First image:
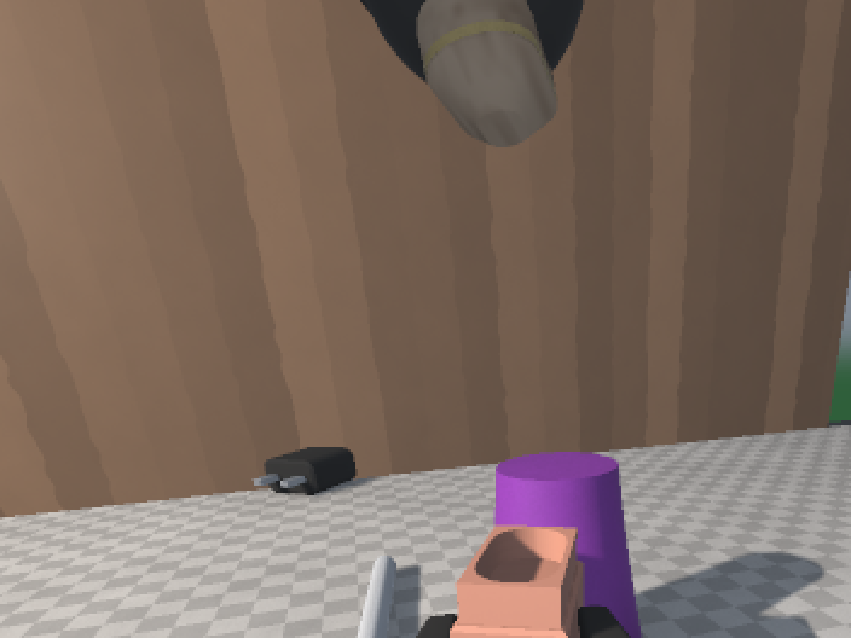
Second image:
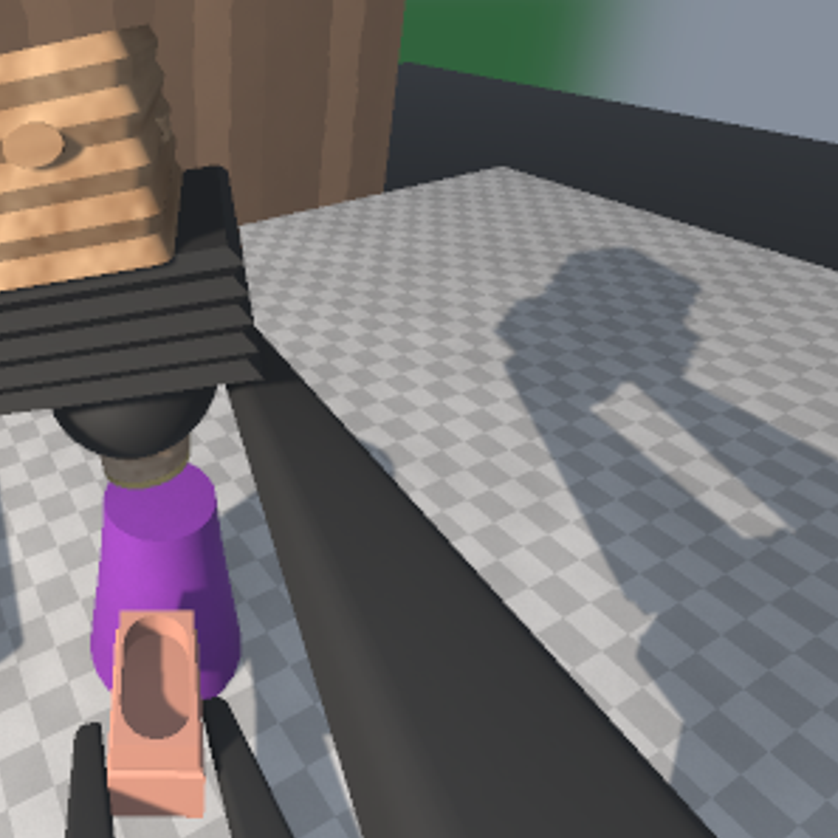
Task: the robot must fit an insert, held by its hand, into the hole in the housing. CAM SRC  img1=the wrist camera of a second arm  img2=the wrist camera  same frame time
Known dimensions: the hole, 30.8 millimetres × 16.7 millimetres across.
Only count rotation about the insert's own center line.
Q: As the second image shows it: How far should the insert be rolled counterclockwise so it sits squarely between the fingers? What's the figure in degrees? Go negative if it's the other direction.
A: 9
